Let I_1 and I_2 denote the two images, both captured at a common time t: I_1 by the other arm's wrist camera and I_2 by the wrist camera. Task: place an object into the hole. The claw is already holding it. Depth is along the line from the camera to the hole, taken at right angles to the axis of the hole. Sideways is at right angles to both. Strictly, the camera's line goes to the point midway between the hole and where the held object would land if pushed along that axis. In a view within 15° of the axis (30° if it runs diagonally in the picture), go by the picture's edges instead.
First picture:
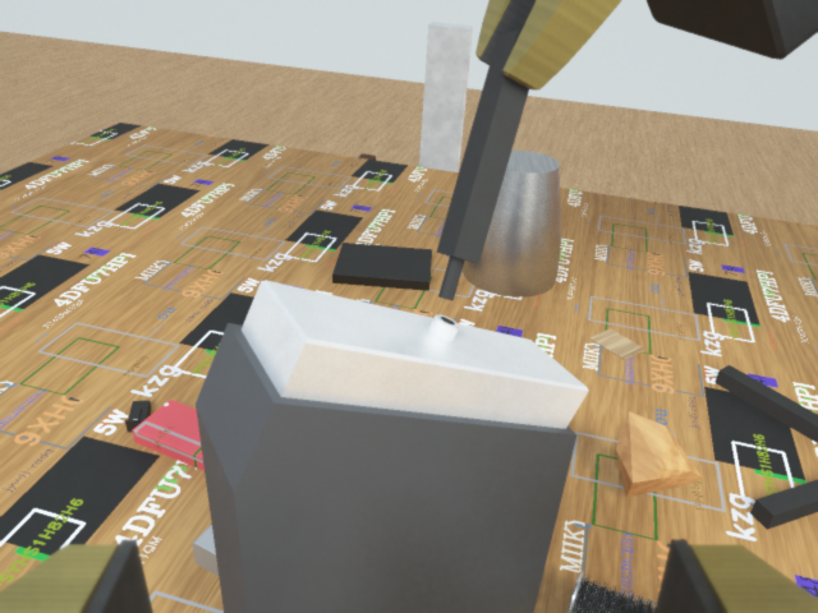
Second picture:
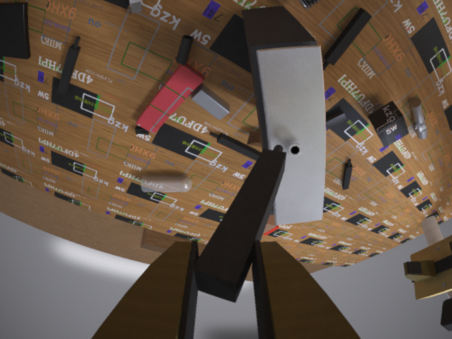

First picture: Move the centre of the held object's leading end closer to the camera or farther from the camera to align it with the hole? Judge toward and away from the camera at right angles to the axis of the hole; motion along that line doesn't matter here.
closer
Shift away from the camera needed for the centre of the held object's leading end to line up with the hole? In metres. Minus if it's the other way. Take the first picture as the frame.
-0.0087
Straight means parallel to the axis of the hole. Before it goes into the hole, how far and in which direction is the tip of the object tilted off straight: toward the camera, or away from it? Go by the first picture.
12° toward the camera
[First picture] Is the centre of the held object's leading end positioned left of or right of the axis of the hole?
left
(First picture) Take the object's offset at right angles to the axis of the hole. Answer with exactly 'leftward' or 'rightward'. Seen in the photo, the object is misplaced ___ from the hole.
leftward
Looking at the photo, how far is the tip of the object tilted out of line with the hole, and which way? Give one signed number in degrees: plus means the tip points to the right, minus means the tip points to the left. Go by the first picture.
11°
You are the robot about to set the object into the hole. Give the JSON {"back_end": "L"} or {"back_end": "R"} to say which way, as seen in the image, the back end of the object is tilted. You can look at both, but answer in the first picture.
{"back_end": "L"}
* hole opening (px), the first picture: (447, 320)
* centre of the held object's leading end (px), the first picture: (445, 298)
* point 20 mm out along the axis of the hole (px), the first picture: (478, 260)
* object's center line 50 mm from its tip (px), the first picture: (491, 138)
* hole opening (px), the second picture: (295, 150)
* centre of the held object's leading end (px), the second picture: (278, 148)
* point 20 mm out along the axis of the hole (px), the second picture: (303, 167)
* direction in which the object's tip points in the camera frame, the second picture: [0.36, -0.47, 0.81]
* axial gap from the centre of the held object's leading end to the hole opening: 0.0034 m
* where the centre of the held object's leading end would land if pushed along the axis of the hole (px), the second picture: (278, 146)
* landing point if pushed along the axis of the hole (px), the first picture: (440, 308)
